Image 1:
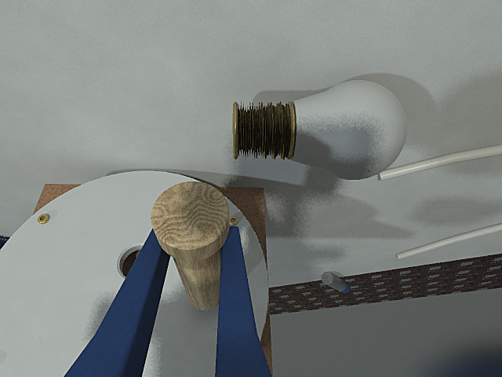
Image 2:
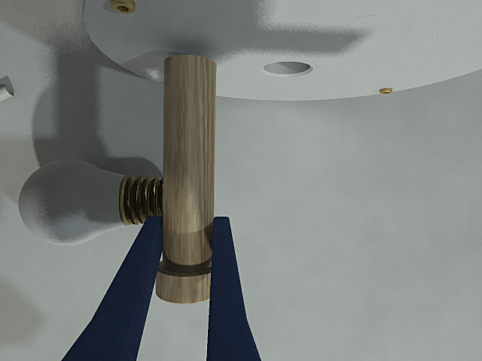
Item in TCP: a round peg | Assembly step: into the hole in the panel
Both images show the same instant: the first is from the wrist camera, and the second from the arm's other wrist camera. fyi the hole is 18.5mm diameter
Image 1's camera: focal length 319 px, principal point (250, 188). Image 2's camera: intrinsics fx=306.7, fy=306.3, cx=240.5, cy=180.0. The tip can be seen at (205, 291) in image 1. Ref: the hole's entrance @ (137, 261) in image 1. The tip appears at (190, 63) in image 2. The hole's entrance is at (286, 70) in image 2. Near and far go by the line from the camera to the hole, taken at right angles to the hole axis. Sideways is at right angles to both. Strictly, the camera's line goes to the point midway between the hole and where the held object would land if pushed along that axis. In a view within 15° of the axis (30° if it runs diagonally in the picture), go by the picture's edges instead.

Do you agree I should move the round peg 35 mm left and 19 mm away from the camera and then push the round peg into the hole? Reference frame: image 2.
No. That move goes the wrong way. Move the round peg 35 mm right and 19 mm away from the camera. Then slide it straight in.
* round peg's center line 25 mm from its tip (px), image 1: (202, 274)
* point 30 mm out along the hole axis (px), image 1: (121, 236)
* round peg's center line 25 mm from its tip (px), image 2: (189, 138)
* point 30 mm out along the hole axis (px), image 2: (284, 145)
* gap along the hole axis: 4 mm
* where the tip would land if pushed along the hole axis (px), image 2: (190, 50)
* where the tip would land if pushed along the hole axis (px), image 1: (206, 294)
